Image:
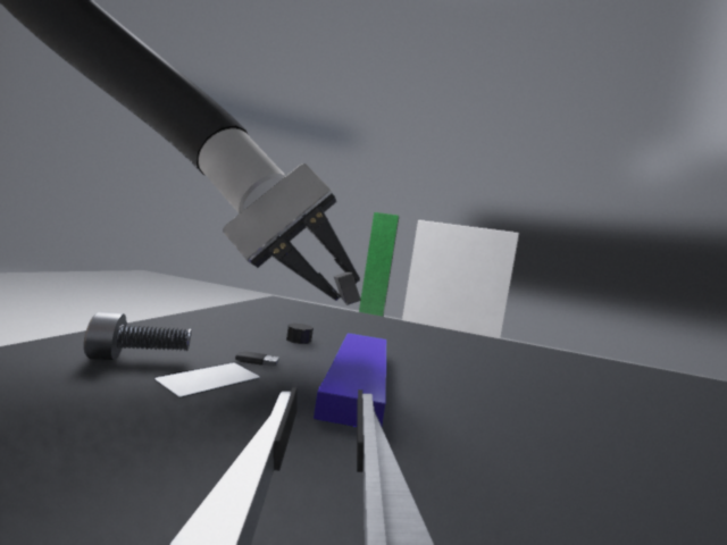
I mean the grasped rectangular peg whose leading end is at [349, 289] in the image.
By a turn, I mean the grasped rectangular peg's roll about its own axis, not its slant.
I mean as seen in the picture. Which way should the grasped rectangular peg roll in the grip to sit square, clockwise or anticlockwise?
anticlockwise
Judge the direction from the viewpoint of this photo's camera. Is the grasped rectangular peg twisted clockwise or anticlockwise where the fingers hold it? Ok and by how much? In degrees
22 degrees clockwise
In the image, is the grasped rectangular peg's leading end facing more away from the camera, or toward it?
toward
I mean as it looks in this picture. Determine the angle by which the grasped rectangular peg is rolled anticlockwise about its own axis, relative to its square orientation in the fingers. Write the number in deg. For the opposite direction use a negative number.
-22
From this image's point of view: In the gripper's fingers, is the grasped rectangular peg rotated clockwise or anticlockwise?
clockwise
